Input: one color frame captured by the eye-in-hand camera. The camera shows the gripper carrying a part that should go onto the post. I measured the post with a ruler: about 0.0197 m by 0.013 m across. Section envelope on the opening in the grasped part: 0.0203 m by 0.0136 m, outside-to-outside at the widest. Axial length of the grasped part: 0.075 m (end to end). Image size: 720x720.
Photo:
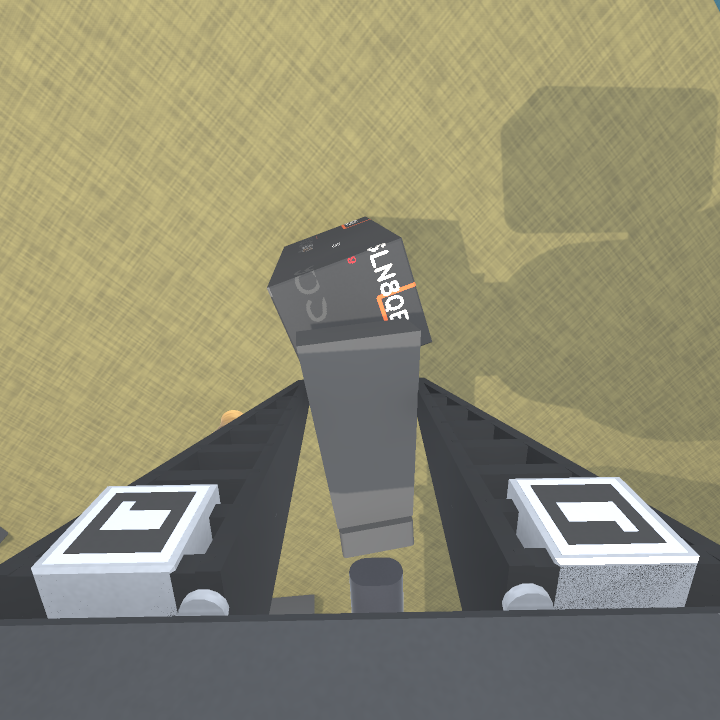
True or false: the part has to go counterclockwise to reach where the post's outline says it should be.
False.

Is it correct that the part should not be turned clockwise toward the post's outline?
No

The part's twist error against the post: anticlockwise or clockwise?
The twist error is anticlockwise.

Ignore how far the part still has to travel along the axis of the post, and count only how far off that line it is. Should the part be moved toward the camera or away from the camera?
toward the camera

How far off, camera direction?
1.3 mm too far from the camera.

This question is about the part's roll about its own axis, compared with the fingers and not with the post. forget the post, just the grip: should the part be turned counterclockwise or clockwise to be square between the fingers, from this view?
clockwise

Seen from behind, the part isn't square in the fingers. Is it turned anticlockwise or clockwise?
anticlockwise

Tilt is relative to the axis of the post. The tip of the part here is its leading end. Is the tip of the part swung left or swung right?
It's swung right.

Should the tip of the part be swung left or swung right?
It should be swung left.
